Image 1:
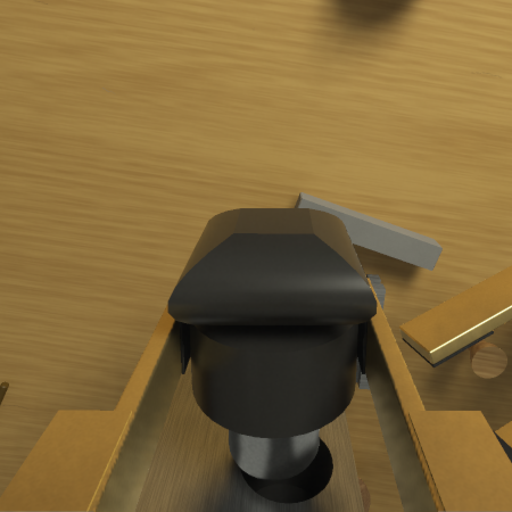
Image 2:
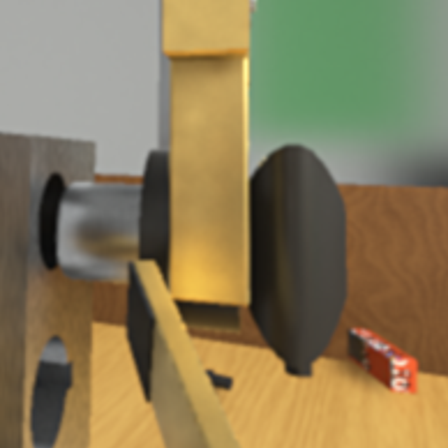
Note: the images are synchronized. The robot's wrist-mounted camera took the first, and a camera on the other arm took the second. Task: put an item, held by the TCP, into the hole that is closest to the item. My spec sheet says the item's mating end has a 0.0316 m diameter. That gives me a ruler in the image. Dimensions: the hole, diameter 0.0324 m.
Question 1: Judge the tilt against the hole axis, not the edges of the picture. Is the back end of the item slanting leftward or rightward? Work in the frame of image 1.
It slants leftward.
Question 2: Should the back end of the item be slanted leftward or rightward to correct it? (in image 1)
It should be slanted rightward.
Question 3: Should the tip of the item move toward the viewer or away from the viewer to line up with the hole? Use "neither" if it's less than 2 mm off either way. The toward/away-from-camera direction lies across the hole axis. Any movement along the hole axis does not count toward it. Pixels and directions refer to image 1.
toward
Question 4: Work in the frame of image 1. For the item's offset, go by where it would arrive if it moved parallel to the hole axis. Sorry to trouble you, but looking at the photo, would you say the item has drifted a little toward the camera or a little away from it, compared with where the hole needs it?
away
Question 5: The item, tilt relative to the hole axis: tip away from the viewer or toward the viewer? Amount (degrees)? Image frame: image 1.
0.5° away
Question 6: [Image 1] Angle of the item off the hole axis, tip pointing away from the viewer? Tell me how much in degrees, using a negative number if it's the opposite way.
+0.5
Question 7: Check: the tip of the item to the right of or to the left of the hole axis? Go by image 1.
left
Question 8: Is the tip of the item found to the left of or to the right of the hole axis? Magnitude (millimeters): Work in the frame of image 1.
4.6 mm left
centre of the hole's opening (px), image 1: (286, 459)
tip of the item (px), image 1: (274, 442)
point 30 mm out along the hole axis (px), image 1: (290, 383)
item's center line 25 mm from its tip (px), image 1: (274, 380)
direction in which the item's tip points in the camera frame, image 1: [-0.01, 0.98, 0.21]
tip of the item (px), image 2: (69, 229)
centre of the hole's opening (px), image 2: (54, 220)
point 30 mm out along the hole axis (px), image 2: (145, 226)
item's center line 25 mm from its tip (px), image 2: (144, 234)
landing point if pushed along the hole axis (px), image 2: (58, 228)
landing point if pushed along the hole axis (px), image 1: (273, 452)
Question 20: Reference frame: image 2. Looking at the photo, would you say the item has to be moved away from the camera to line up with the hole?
No
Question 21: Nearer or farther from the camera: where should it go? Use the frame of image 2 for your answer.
nearer
